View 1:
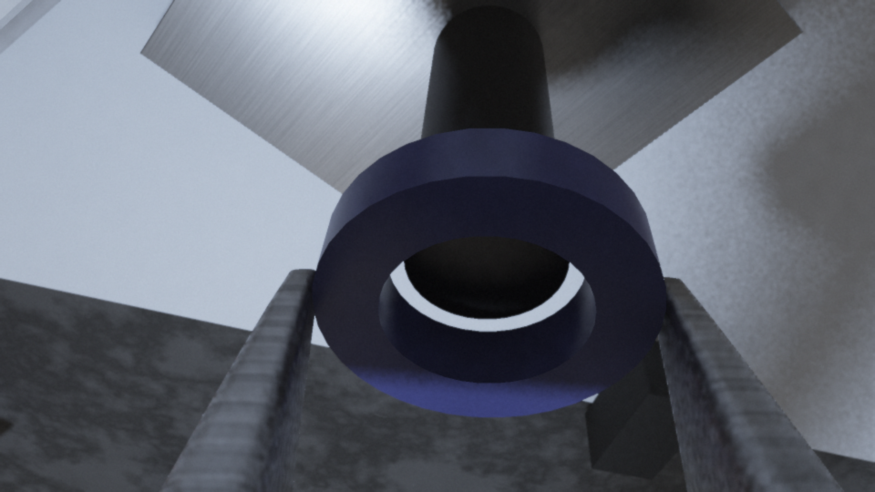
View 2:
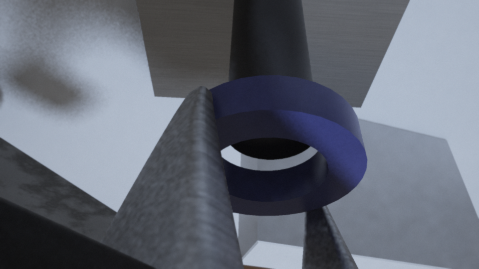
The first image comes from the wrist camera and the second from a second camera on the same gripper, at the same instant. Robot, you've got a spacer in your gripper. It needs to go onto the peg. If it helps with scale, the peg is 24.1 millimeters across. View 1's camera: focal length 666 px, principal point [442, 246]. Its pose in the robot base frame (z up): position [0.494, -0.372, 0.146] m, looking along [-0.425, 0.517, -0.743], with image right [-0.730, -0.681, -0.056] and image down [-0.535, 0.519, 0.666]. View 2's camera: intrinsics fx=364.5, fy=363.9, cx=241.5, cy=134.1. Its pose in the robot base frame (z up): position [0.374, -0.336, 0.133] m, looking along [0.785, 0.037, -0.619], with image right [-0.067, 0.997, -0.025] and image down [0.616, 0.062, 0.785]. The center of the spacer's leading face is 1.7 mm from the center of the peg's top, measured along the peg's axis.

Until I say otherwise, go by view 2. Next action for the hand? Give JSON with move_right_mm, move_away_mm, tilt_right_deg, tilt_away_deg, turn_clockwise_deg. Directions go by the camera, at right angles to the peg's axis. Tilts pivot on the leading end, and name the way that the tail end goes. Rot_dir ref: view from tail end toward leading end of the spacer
{"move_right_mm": 1.1, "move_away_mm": -0.8, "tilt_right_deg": 0, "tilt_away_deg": 0, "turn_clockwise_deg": 0}
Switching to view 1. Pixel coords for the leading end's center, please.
[486, 265]
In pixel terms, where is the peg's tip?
[485, 264]
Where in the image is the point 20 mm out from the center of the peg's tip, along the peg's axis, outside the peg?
[484, 375]
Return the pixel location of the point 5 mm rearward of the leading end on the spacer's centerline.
[486, 290]
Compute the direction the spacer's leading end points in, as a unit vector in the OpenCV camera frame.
[0.06, -0.67, 0.74]
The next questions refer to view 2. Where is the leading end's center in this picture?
[267, 140]
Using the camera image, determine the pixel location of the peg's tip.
[271, 133]
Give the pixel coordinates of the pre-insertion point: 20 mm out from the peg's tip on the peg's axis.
[273, 203]
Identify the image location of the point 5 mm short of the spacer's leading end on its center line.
[267, 156]
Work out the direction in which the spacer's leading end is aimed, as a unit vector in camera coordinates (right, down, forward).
[0.02, -0.79, 0.62]
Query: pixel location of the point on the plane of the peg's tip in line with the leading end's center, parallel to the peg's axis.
[267, 135]
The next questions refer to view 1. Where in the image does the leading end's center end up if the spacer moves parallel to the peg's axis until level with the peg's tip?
[486, 257]
